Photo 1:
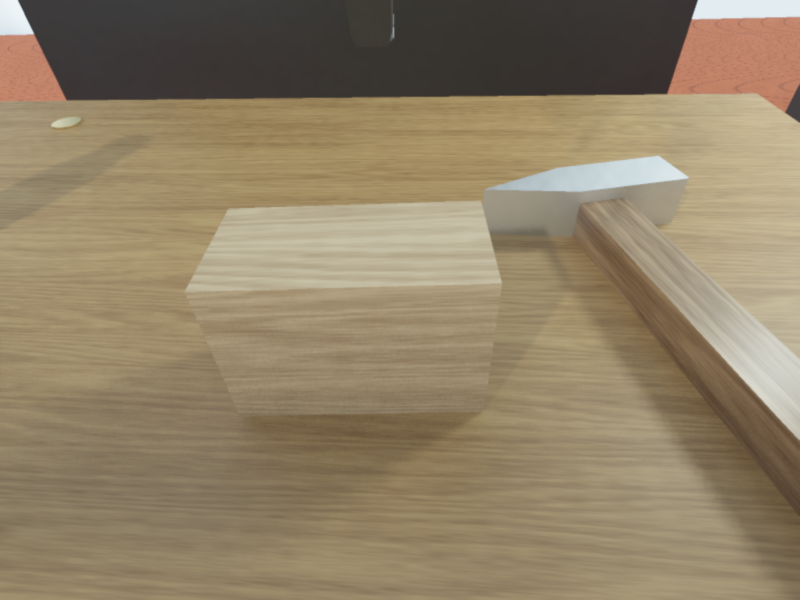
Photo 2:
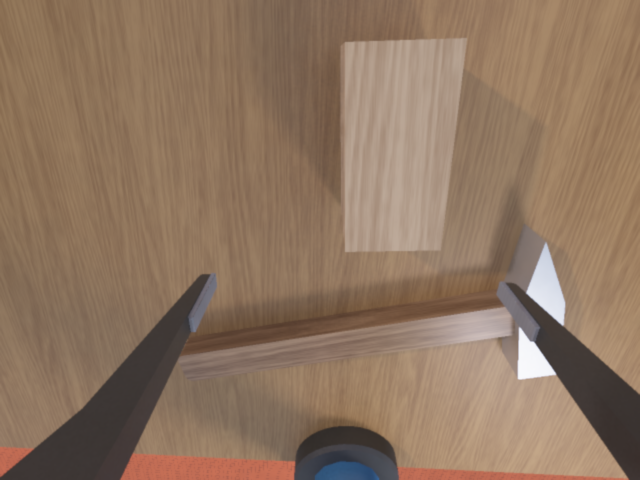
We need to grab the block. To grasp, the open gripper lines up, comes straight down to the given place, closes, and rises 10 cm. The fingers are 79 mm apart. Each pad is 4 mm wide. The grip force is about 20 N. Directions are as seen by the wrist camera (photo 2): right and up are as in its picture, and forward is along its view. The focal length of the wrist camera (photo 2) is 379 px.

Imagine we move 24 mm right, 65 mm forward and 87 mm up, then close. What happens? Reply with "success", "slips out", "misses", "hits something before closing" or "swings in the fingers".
success

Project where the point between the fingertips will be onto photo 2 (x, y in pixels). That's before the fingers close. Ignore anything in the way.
(396, 76)

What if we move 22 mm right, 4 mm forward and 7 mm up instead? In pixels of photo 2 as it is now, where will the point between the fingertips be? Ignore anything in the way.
(429, 256)

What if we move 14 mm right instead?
(407, 283)

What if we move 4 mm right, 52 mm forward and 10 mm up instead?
(354, 244)
